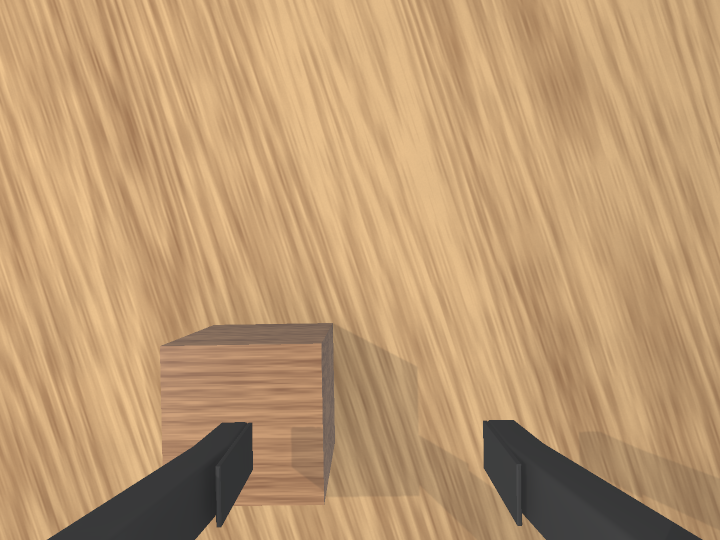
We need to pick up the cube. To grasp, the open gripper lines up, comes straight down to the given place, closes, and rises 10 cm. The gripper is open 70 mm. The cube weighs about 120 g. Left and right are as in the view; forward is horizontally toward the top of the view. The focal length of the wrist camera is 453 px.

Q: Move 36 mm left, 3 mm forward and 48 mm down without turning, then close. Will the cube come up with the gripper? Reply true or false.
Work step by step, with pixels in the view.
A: Open fingertips: (194, 392) and (364, 391)
Their height above the table: 36 mm
Way in: a finger hits the cube at (170, 429).
Answer: false

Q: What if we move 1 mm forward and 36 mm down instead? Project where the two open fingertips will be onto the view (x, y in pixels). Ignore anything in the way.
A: (276, 406) and (458, 404)

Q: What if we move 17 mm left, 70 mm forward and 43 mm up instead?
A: (120, 194) and (456, 189)

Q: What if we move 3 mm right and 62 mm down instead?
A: (293, 389) and (452, 388)
